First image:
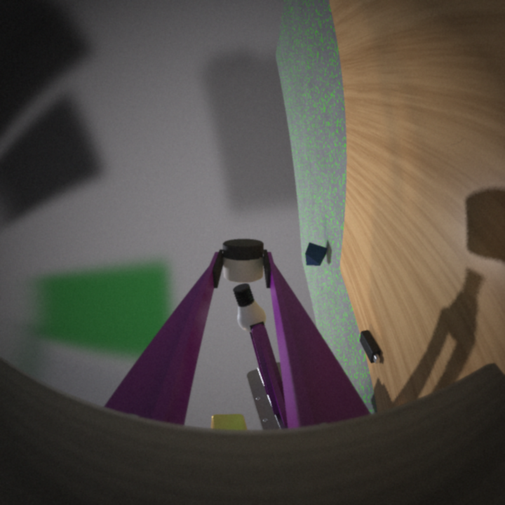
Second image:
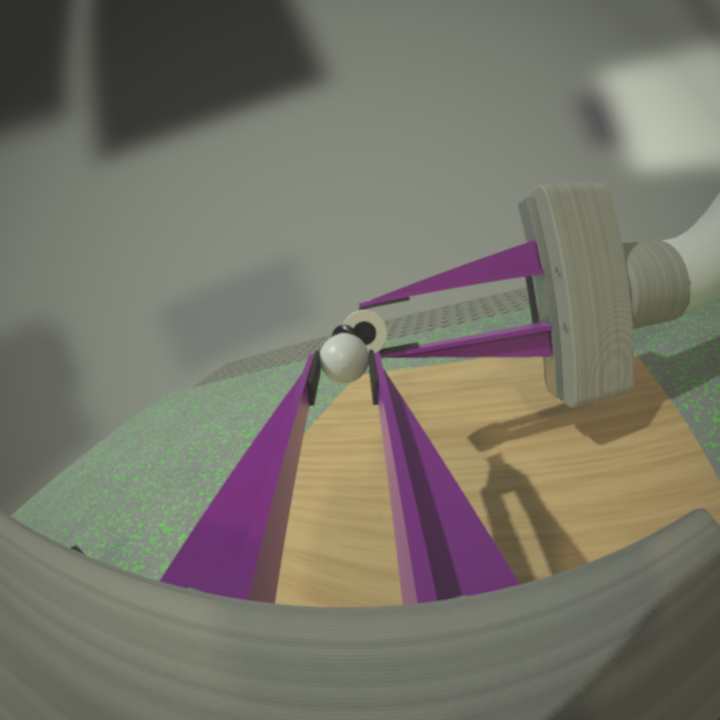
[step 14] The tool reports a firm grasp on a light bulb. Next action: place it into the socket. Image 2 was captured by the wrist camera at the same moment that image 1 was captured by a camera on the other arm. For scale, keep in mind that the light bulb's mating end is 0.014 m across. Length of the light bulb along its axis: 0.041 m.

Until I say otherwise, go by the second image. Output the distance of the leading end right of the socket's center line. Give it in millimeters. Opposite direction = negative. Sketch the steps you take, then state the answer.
Leading end at (343, 335), socket at (364, 333)
Gap along the axis ≈ 13.4 mm
Pushed straight in, it lands at (345, 333)
Its miss has a component of 19.2 px left
Scale that way ≈ 1.67 px/mm
Offset = 19.2 / 1.67 = 11.5 mm
=> -11.5
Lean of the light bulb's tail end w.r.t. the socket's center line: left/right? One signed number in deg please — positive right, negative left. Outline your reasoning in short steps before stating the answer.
Leading end at (343, 335)
30 mm back along its center line: (344, 359)
If it were straight, that would be at (340, 341)
The difference has a component of 3.7 px right
At about 2.13 px/mm, that's 3.7 / 2.13 = 1.7 mm
Its tail end leans asin(1.7 / 30) = 3° that way, so its leading end points left
=> 3
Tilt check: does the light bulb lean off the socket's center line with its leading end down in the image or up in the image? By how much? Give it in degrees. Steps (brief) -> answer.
Leading end at (343, 335)
30 mm back along its center line: (344, 359)
If it were straight, that would be at (340, 341)
The difference has a component of 18.2 px down in the image
At about 2.12 px/mm, that's 18.2 / 2.12 = 8.6 mm
Its tail end leans asin(8.6 / 30) = 17° that way, so its leading end points up in the image
=> 17° up
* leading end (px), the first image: (240, 287)
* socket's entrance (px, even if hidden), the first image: (243, 275)
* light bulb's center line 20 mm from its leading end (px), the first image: (248, 308)
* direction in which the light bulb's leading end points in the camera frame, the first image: [-0.29, -0.93, -0.23]
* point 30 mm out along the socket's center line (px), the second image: (364, 338)
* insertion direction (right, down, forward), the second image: [0.02, -0.17, 0.99]
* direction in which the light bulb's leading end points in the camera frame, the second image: [-0.04, -0.44, 0.89]
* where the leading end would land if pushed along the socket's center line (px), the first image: (240, 270)
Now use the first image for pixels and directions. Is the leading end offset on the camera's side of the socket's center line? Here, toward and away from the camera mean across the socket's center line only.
no
